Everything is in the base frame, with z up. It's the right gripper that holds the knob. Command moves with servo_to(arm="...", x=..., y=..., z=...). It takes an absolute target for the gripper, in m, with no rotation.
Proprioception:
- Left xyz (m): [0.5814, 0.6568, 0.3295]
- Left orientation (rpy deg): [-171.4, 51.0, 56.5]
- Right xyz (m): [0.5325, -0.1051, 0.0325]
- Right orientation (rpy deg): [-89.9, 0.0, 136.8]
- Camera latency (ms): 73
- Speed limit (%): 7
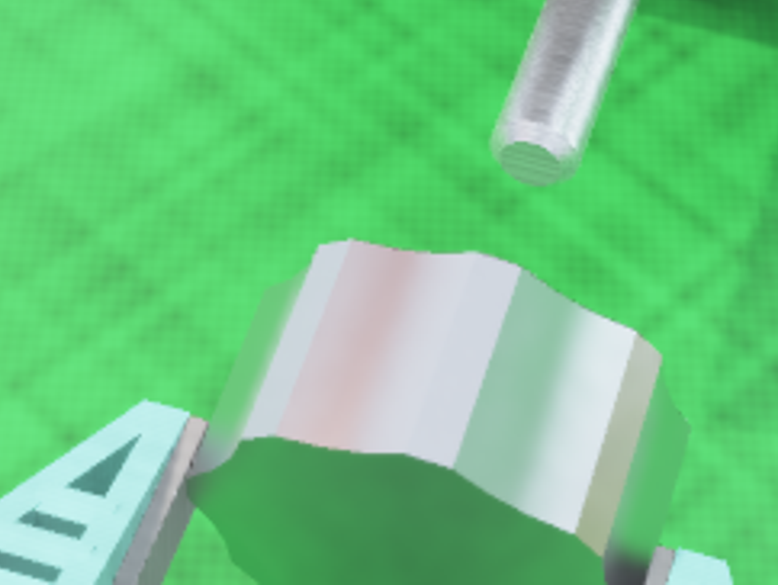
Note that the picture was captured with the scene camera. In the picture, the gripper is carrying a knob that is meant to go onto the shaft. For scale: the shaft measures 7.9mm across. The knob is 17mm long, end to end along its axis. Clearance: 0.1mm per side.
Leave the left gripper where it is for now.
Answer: servo_to(arm="left", x=0.5814, y=0.6568, z=0.3295)
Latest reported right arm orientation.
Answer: [-89.9, 0.0, 136.8]
